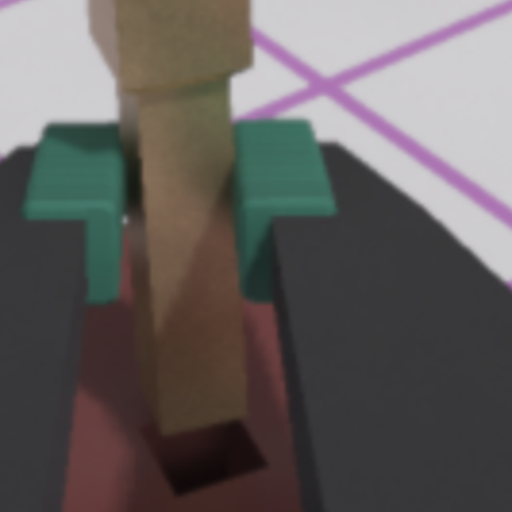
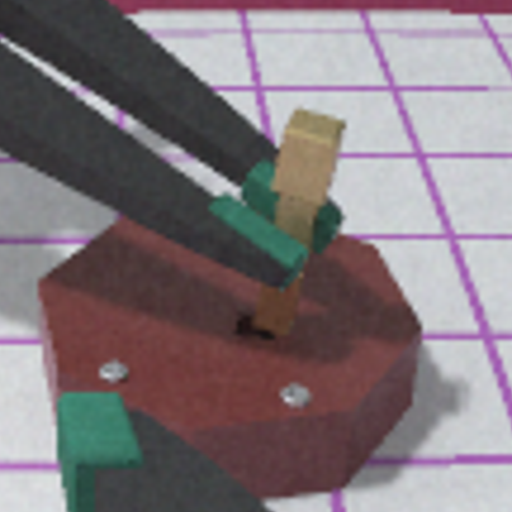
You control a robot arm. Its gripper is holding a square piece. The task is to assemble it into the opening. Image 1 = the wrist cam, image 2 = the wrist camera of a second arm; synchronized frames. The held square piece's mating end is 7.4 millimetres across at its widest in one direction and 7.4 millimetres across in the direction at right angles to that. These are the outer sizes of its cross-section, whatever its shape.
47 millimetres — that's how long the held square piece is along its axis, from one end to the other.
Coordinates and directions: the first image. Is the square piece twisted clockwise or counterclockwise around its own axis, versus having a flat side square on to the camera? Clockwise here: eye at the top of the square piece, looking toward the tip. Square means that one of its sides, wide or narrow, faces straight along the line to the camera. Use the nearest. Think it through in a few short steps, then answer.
Across its tip, its midline runs from [150, 409] to [234, 389]
Square to the camera, that would run from [149, 402] to [236, 396]
So it's rolled about 14° counterclockwise
=> Counterclockwise
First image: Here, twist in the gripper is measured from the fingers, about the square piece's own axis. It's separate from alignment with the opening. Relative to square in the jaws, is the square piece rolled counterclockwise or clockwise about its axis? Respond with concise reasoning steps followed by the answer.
Across its tip, its midline runs from [150, 409] to [234, 389]
Square in the fingers, that would run from [149, 401] to [236, 397]
So it's rolled about 16° counterclockwise
=> Counterclockwise
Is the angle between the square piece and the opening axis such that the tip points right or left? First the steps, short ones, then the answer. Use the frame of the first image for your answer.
Tip at [192, 399]
30 mm back along its center line: [171, 84]
If it were straight, that would be at [190, 107]
The difference has a component of 18.8 px left
At about 13.06 px/mm, that's 18.8 / 13.06 = 1.4 mm
Its top leans asin(1.4 / 30) = 3° that way, so its tip points right
=> Right
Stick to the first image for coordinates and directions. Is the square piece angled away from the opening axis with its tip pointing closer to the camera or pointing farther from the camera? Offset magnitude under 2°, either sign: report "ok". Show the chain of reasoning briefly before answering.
If it were straight, the square piece would be seen about 46° from end-on
It's seen about 52° from end-on
Its top leans 52 - 46 = 6° farther from the camera, so its tip points closer to the camera
=> Closer
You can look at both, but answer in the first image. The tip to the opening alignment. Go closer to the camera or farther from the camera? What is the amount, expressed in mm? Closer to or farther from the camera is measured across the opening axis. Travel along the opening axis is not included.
Closer, 3.4 mm
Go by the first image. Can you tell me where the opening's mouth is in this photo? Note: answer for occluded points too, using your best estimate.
[203, 447]
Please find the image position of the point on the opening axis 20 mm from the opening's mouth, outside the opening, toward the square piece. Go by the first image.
[202, 260]
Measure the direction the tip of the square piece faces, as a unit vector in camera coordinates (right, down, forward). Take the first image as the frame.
[0.05, 0.91, 0.40]
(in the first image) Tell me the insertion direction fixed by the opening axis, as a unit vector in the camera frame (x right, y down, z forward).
[0.01, 0.86, 0.51]
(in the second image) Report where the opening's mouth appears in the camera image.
[257, 325]
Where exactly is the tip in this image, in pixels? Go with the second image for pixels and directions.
[273, 321]
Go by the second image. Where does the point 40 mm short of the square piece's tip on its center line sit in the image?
[309, 153]
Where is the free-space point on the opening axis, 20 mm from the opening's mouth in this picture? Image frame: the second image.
[261, 244]
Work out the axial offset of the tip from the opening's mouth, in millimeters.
2.1 mm
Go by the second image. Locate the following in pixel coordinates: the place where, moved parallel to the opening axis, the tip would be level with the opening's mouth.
[273, 329]
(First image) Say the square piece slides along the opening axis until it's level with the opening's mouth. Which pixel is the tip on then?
[192, 417]
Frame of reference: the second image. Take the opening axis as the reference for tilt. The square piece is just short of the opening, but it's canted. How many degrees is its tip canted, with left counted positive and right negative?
+7°
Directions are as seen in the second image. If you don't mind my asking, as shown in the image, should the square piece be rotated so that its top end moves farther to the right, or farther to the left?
Its top end should move 7° farther to the left.
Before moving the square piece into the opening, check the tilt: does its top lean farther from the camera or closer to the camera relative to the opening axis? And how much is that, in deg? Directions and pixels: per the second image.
Closer, 1°
